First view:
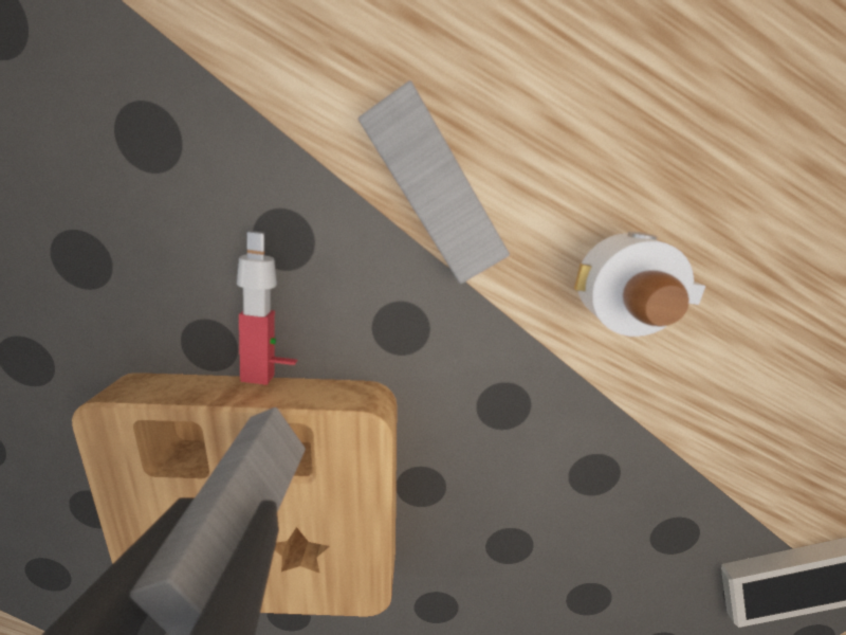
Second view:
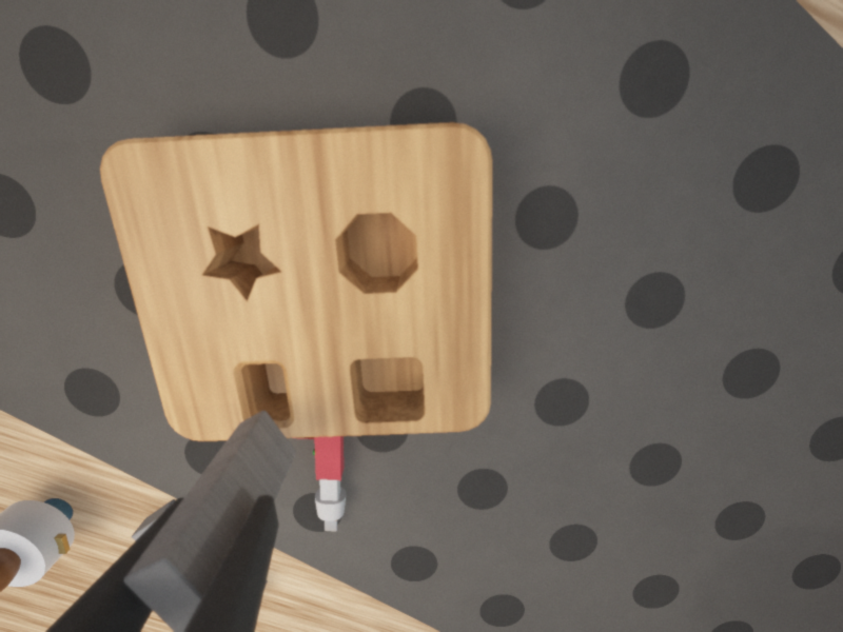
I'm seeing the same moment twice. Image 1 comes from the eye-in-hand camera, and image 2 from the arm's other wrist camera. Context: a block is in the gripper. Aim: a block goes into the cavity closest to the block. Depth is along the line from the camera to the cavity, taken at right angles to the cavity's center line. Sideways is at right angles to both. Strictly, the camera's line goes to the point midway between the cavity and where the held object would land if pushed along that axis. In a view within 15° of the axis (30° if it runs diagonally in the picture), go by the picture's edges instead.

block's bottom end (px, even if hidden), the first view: x=278, y=433
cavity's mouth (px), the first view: x=290, y=454
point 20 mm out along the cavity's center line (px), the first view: x=271, y=493
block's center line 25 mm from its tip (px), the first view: x=248, y=486
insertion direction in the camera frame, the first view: [0.02, -0.34, 0.94]
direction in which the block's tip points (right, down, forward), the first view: [0.04, -0.38, 0.92]
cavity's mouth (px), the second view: x=264, y=395
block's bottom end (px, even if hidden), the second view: x=268, y=437
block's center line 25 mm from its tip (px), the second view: x=241, y=484
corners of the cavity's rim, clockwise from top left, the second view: x=237, y=367, x=280, y=365, x=289, y=423, x=249, y=424
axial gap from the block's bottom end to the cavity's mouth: 6 mm
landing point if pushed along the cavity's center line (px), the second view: x=273, y=428
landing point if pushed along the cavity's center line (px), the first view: x=283, y=423

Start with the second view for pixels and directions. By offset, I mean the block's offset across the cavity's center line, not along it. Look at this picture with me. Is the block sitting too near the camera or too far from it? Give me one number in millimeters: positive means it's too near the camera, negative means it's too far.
-10 mm

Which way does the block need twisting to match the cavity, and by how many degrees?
Clockwise, 27.2°

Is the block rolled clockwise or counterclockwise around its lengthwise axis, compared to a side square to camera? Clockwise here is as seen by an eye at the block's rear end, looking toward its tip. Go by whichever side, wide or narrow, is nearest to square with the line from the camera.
clockwise

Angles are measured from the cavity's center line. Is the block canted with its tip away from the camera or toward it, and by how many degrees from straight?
Tip away from the camera, 2.6°

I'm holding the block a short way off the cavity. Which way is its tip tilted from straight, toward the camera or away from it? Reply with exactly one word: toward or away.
away

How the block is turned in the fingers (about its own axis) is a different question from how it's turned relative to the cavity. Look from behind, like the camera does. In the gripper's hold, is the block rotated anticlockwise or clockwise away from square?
It's rotated anticlockwise by 27.2 degrees.

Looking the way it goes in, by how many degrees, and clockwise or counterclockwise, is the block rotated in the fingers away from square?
It's rotated 27.2° counterclockwise away from square.
